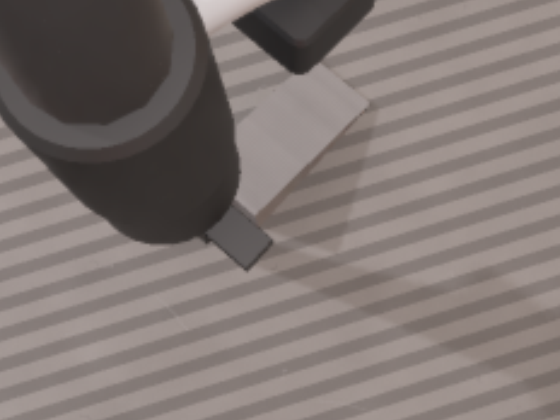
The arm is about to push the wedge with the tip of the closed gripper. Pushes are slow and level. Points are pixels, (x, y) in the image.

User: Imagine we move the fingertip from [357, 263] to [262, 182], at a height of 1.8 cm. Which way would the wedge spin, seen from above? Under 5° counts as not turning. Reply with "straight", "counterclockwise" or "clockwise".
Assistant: clockwise
